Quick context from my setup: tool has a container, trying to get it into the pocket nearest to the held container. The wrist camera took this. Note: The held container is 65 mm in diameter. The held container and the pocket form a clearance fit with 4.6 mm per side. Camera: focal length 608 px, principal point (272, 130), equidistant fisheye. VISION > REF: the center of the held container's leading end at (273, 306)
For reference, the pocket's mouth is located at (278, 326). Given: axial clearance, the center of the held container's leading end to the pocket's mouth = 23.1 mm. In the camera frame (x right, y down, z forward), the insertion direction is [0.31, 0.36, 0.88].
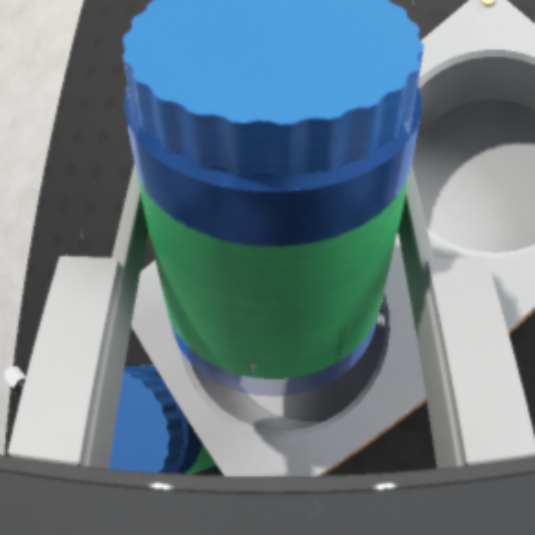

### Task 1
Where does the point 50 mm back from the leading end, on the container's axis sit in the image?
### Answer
(273, 195)
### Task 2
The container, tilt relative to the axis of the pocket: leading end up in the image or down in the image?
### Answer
Down
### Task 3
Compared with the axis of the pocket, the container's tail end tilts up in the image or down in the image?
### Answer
Up
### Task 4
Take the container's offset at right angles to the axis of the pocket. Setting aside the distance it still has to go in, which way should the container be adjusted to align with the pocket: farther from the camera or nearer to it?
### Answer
Farther
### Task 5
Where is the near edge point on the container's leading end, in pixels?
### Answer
(365, 336)
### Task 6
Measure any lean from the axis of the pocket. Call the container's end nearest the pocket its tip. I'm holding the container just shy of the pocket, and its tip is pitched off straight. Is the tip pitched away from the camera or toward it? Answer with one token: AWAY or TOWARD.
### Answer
AWAY
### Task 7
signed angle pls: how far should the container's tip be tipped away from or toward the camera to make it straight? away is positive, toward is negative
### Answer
-9°
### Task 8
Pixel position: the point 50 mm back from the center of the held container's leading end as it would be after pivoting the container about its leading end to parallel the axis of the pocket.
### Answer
(207, 286)
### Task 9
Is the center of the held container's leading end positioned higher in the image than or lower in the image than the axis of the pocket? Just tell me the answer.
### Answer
Higher
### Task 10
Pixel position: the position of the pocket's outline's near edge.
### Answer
(380, 351)
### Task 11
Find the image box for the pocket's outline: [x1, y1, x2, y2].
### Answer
[183, 224, 383, 430]
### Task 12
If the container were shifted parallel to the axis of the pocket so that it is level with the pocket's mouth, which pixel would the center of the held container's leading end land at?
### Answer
(293, 313)
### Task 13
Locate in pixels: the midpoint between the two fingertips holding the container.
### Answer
(272, 152)
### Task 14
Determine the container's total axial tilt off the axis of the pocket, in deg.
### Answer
33 deg
